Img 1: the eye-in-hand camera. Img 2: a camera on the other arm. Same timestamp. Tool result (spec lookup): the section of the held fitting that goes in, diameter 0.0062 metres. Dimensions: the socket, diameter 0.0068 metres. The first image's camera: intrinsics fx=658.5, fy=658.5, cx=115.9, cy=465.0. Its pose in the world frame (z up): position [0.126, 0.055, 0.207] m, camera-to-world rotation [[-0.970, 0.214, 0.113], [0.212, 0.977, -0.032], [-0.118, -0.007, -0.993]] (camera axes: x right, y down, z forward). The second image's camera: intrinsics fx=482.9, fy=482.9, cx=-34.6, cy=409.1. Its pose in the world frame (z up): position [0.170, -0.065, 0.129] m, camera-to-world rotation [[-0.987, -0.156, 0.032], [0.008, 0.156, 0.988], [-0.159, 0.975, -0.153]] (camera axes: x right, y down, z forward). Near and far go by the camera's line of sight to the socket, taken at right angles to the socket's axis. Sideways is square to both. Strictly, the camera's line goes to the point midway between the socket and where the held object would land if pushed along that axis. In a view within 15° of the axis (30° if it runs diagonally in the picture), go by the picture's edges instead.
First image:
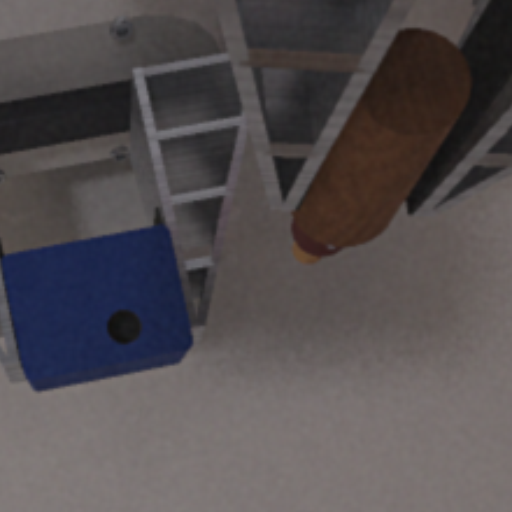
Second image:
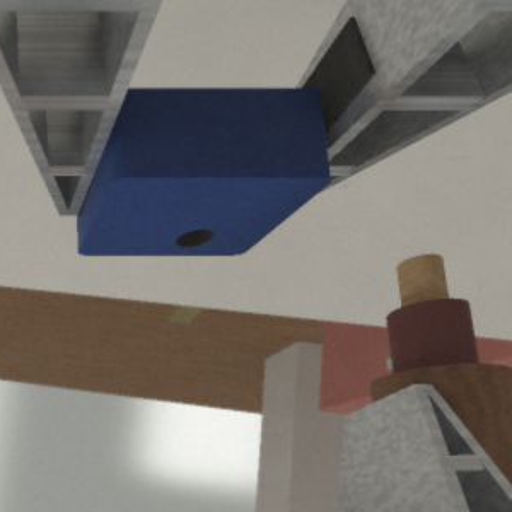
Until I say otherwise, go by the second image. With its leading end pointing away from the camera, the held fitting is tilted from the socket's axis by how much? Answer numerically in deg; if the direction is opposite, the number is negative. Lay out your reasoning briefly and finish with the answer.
If it were straight, the held fitting would be seen about 71° from end-on
It's seen about 66° from end-on
Its back end leans 71 - 66 = 5° towards the camera, so its leading end points away from the camera
Answer: 5

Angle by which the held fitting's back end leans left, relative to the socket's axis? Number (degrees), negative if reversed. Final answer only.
1
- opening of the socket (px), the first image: (124, 326)
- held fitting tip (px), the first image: (307, 249)
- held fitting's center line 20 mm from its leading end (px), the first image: (338, 200)
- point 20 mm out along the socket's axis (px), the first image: (130, 298)
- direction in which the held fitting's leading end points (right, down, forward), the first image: [0.03, 0.08, 1.00]
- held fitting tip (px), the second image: (418, 262)
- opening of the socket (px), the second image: (195, 238)
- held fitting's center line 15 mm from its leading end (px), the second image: (430, 340)
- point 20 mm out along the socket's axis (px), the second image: (202, 337)
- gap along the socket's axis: 7.8 mm
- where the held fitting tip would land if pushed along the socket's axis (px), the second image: (412, 222)
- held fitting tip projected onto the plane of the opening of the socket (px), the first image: (295, 263)

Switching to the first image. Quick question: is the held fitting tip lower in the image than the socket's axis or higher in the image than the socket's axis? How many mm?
13.6 mm higher

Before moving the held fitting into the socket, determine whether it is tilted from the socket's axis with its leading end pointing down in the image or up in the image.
down
